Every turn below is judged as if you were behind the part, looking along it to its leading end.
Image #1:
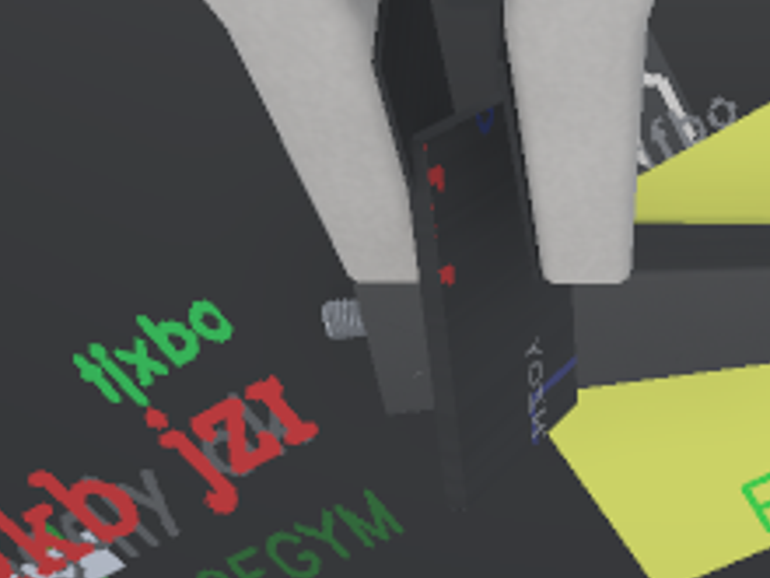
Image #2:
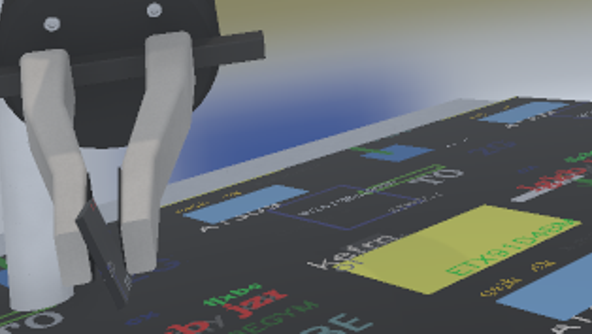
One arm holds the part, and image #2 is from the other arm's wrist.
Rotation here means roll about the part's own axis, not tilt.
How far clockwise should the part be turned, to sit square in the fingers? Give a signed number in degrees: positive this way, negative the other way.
-21
